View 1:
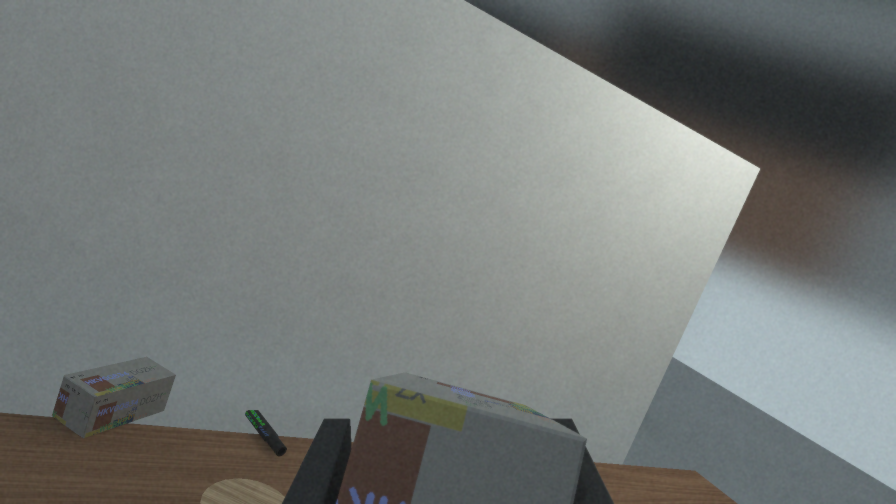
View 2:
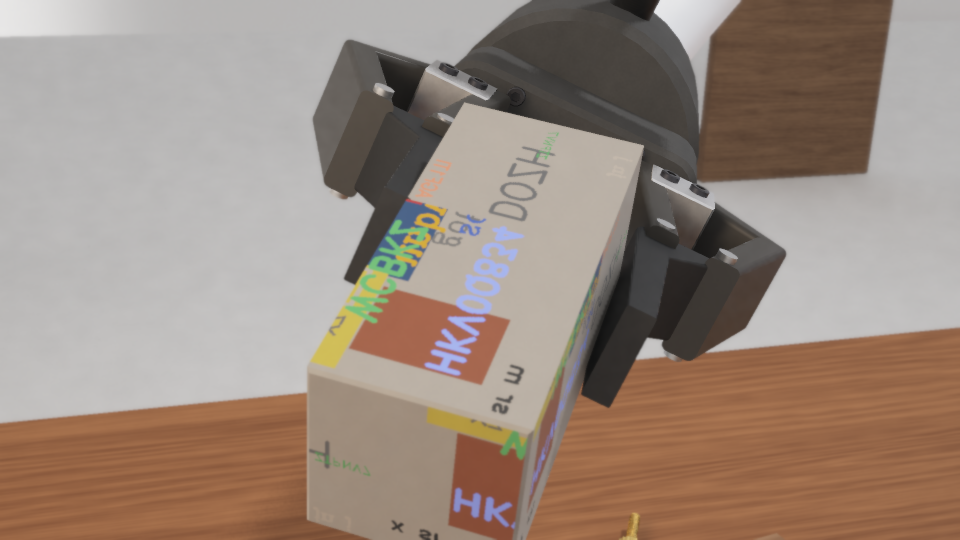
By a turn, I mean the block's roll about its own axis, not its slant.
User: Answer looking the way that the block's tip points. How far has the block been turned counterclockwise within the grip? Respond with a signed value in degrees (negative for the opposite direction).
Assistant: -15

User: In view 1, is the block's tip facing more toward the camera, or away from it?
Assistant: Away

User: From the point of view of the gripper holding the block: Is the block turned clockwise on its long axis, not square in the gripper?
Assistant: Yes
